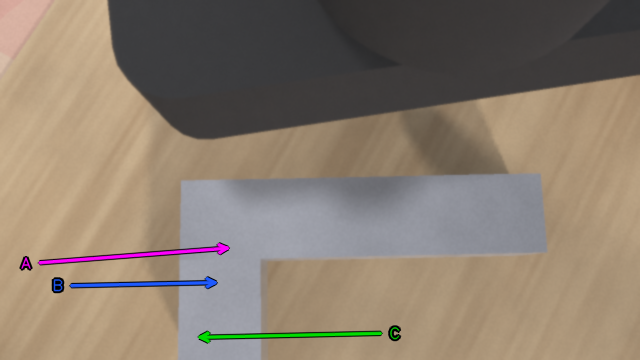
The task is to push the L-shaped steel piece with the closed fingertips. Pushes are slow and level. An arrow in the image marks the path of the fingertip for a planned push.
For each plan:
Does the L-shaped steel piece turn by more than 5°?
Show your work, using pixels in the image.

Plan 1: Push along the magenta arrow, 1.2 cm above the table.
Center of mass: (329, 241)
Path: (40, 262) to (227, 248)
The line of the push goes through the center of mass.
That leaves almost no lever to turn it.
Answer: No.
